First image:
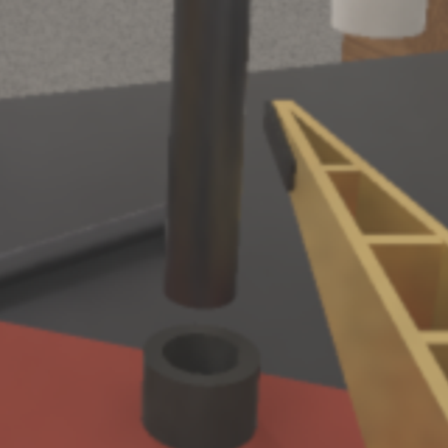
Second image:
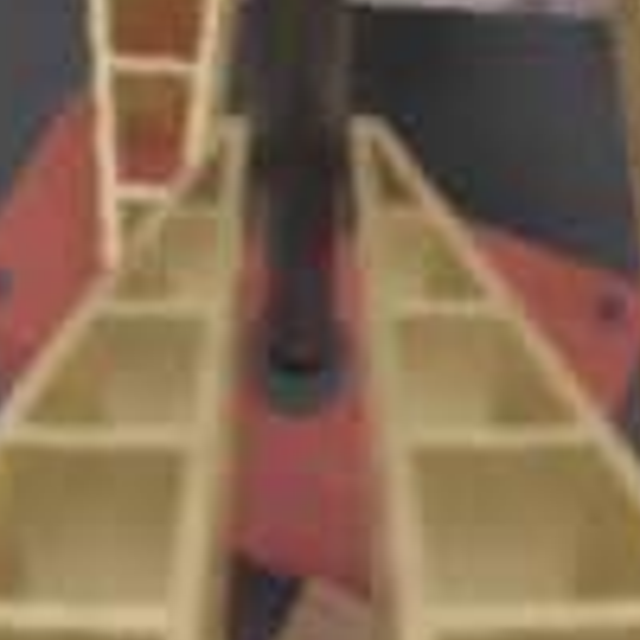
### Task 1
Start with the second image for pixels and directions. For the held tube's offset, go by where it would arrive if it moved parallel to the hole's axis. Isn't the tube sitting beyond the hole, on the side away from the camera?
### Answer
No
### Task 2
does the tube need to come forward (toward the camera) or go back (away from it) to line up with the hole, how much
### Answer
back, 2 mm
